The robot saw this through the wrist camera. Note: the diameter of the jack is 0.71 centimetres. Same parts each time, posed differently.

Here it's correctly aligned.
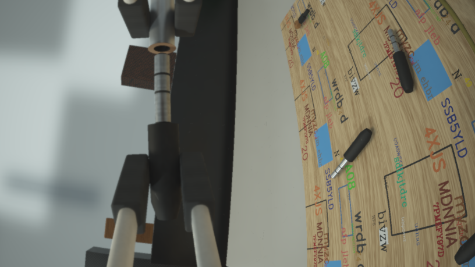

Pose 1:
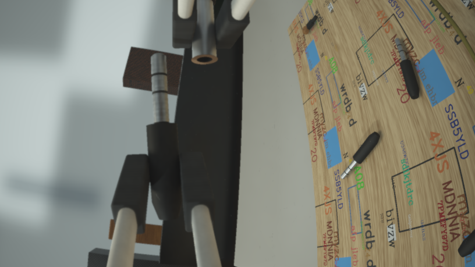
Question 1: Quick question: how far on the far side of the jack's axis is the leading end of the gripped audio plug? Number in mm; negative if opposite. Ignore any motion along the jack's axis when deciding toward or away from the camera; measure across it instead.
-8.9

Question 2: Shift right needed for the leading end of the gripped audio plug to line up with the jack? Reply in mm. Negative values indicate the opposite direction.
20.1

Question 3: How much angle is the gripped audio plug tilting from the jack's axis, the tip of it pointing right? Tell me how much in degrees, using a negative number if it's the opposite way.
-2

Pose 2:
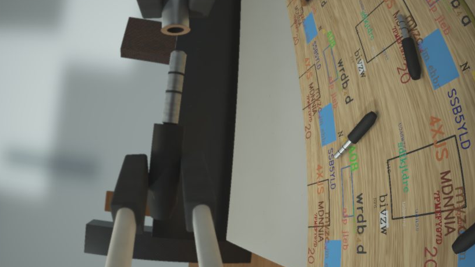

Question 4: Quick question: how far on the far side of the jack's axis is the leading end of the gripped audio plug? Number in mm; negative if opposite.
0.8

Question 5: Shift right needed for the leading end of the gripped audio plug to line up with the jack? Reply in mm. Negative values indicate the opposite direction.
-1.3

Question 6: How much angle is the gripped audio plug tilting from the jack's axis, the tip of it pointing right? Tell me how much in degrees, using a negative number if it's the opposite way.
8

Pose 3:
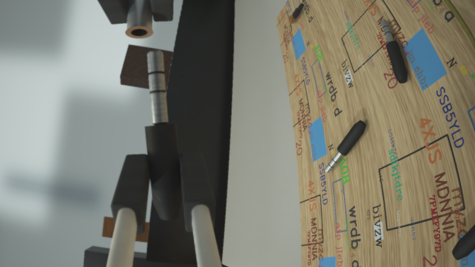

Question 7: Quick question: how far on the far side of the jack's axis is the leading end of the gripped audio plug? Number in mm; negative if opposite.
-3.1

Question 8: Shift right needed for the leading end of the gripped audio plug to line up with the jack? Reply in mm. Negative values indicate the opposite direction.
-6.7

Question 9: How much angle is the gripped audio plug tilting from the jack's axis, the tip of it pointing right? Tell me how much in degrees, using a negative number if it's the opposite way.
-4

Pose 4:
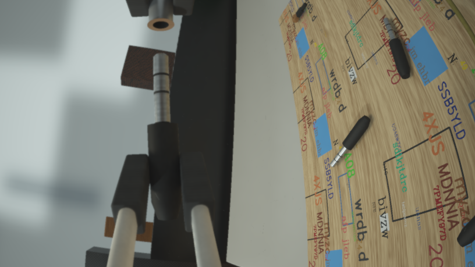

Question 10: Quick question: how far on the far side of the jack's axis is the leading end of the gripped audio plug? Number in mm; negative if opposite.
-0.1

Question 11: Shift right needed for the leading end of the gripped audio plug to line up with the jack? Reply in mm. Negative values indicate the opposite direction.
-0.1

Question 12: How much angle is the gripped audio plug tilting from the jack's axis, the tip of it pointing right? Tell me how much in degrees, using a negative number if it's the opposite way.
0

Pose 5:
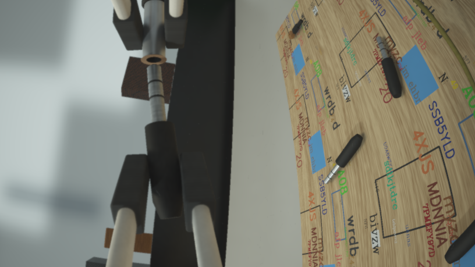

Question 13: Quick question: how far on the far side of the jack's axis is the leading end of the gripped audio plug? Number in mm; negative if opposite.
0.0

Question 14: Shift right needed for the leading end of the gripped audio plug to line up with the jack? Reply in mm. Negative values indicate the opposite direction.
0.0

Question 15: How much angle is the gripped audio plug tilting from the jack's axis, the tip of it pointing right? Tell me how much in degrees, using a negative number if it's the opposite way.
-4

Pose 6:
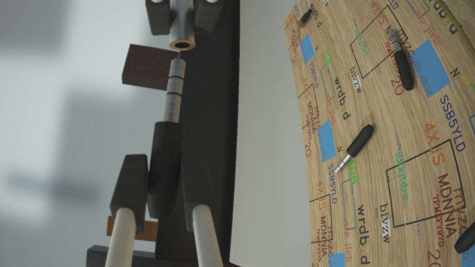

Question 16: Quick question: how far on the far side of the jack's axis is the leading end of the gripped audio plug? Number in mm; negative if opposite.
-0.2

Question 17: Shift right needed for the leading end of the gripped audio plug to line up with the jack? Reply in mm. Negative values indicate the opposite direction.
1.8

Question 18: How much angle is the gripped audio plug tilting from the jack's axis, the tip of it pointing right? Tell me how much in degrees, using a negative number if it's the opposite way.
8

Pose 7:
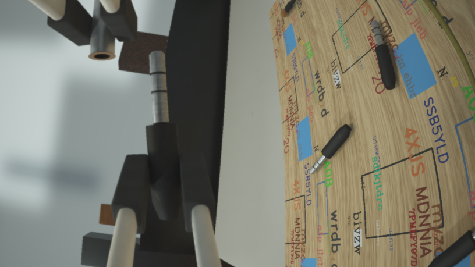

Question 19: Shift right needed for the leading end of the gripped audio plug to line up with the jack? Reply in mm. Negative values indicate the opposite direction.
-23.0

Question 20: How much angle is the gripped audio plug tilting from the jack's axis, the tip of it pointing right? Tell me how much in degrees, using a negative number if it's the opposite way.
-2
